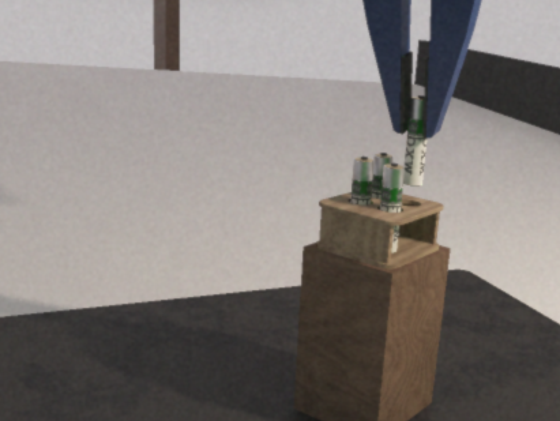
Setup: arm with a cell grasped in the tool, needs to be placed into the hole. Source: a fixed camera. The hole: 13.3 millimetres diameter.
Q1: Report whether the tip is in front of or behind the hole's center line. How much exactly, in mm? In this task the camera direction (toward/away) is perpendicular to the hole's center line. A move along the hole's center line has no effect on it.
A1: Hard to tell from this view: somewhere between 7 mm in front and 5 mm behind. A closer look or another angle would help.
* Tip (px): (412, 183)
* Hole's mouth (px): (409, 203)
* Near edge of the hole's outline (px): (408, 206)
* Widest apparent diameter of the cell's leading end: 19 px
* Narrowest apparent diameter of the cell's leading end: 4 px
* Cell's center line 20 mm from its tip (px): (416, 145)
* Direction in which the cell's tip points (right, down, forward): [-0.09, 0.94, 0.32]

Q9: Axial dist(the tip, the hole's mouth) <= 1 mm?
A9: No
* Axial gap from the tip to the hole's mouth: 10 mm
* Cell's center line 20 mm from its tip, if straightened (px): (416, 145)
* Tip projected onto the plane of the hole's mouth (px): (410, 202)
